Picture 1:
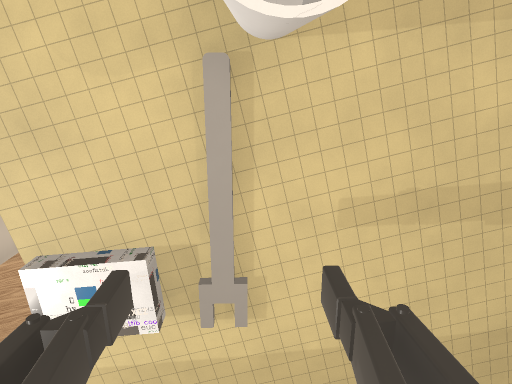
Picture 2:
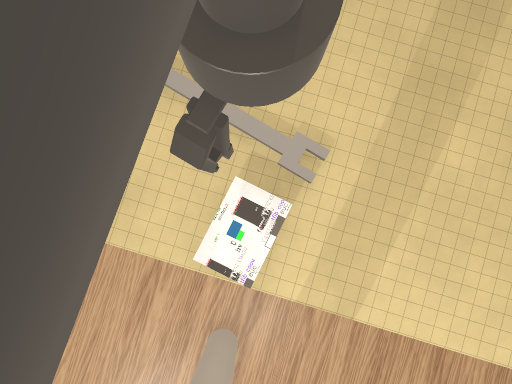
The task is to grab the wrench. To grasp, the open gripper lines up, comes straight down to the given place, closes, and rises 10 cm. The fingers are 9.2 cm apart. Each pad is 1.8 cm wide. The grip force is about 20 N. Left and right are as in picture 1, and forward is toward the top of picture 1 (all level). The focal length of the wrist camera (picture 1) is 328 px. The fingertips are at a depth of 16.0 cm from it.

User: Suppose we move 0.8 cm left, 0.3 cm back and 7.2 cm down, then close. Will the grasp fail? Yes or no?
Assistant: No
